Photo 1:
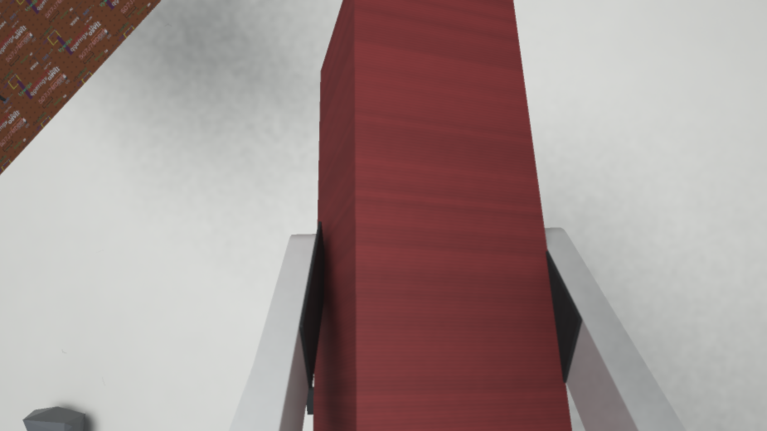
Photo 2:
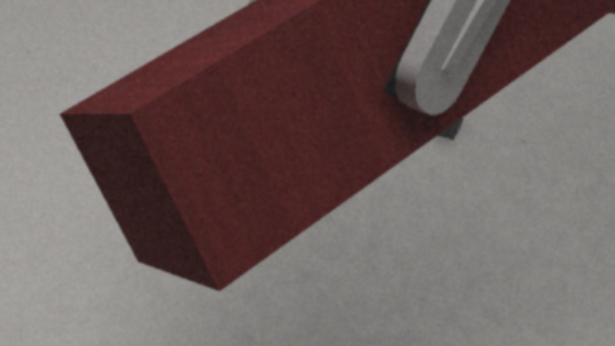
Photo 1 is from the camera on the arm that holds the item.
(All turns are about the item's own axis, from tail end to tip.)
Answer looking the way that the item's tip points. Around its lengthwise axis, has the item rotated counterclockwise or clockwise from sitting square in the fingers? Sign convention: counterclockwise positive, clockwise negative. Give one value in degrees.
-18
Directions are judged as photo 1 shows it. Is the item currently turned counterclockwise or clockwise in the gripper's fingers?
clockwise
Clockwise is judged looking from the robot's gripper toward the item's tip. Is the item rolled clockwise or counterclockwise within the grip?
clockwise
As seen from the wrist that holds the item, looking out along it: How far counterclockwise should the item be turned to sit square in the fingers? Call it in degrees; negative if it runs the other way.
18
